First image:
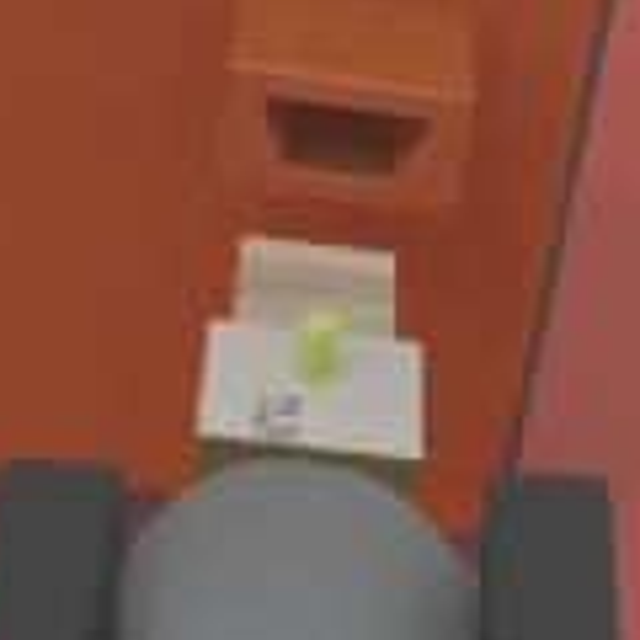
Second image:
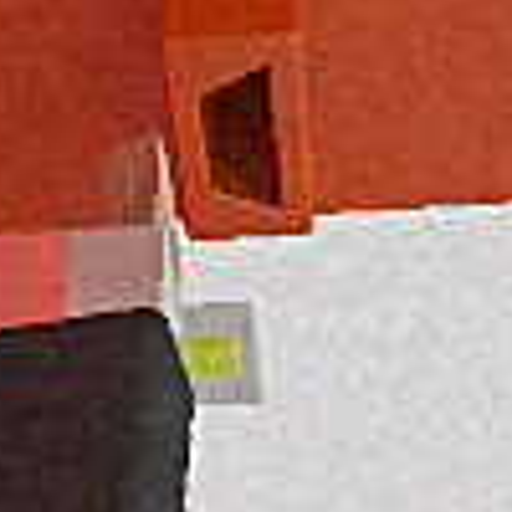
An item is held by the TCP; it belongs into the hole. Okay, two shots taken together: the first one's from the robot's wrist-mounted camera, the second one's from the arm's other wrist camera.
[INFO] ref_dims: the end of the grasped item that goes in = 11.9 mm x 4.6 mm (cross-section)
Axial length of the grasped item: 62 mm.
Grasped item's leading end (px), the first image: (314, 268)
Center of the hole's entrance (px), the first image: (342, 143)
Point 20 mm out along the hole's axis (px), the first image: (331, 265)
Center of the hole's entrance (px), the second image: (239, 144)
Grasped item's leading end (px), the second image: (143, 190)
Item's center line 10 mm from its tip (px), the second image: (138, 268)
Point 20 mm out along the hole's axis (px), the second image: (238, 290)
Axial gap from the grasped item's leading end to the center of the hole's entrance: 7.2 mm
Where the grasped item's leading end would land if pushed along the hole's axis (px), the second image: (146, 141)
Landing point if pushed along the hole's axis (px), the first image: (319, 225)
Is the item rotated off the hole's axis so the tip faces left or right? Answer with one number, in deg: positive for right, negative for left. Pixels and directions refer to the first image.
-1.6
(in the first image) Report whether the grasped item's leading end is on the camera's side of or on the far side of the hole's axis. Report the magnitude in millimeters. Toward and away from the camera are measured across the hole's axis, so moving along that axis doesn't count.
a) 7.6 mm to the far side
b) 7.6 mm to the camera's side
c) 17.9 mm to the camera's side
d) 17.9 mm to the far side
a
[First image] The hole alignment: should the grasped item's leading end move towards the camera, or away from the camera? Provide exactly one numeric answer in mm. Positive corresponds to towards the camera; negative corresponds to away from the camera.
7.6
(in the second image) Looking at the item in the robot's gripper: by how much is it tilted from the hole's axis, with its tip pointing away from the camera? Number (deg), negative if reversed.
-1.6
